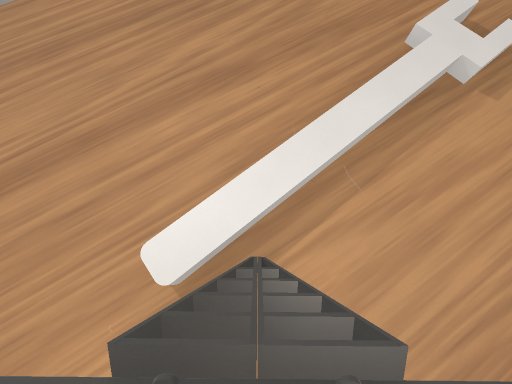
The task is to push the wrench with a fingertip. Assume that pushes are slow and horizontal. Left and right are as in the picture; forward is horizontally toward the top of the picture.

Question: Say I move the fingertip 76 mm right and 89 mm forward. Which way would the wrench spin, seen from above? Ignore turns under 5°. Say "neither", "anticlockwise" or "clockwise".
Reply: neither

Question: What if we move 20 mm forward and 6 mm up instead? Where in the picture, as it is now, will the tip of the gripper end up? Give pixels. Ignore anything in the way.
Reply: (257, 220)

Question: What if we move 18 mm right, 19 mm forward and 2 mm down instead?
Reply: (295, 226)

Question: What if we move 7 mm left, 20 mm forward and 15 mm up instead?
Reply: (240, 215)
